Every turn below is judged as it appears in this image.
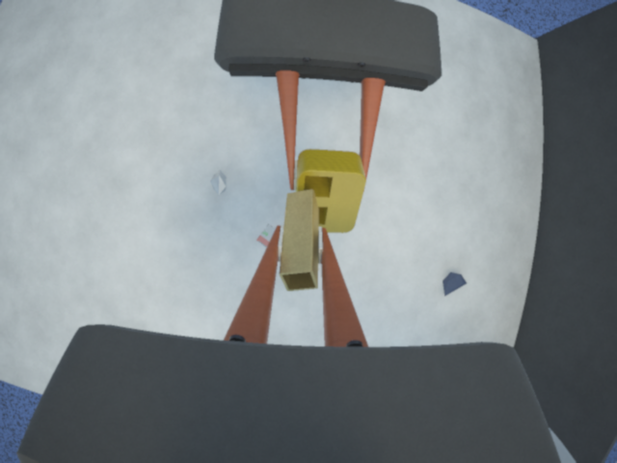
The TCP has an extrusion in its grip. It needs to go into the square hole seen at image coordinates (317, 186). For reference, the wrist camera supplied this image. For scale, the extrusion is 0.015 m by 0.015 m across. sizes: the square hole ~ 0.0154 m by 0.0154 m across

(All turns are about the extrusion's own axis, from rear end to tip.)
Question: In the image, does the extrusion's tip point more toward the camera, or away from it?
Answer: away
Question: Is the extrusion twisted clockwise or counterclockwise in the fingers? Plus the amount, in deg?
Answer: 15 degrees counterclockwise
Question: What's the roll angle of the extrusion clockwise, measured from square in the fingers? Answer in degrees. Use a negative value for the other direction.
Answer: -15
